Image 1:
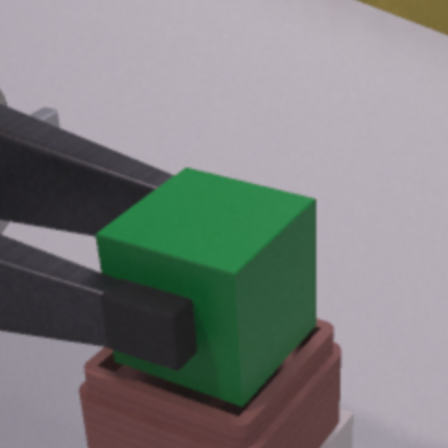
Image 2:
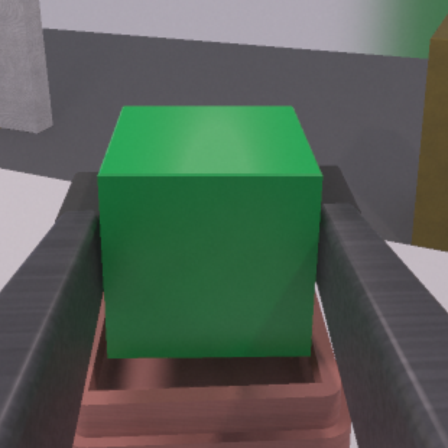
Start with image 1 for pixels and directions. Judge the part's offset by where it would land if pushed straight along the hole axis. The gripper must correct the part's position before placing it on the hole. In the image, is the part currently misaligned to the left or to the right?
To the right

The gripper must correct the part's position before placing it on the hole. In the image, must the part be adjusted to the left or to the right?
To the left

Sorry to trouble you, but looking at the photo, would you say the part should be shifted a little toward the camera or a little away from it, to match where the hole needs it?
away

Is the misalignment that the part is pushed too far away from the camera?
No

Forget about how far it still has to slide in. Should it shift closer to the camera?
No
